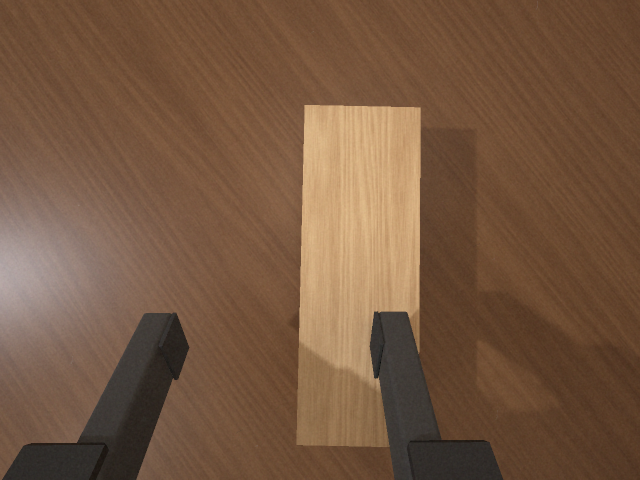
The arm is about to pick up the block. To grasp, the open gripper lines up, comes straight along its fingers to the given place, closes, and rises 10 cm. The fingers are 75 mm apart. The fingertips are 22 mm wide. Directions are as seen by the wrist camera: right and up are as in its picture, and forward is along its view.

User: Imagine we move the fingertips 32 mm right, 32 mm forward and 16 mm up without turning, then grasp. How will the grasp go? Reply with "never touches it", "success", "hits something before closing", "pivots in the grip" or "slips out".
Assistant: success

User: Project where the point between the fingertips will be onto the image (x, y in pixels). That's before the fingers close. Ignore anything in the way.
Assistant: (351, 280)
